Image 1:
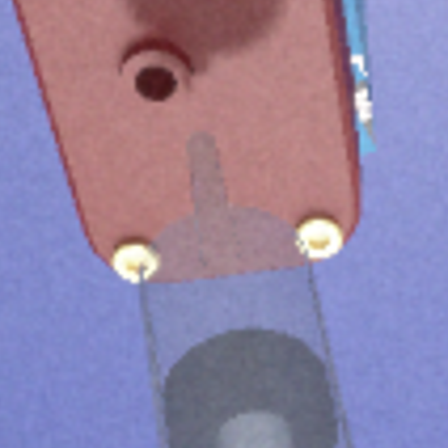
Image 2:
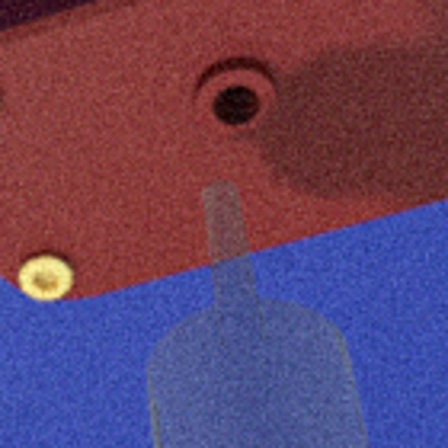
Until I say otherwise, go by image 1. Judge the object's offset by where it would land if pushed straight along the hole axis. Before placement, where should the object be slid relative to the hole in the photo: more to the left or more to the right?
It should be slid more to the left.
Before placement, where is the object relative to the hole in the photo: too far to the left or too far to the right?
It's too far to the right.
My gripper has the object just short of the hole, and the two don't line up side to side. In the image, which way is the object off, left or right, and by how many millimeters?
Right, 4.9 mm
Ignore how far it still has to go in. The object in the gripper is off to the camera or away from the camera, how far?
Away from the camera, 2.2 mm.
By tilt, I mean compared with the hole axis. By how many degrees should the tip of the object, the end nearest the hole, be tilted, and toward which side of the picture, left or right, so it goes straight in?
7° to the right
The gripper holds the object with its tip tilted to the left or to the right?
The tip is tilted to the left.
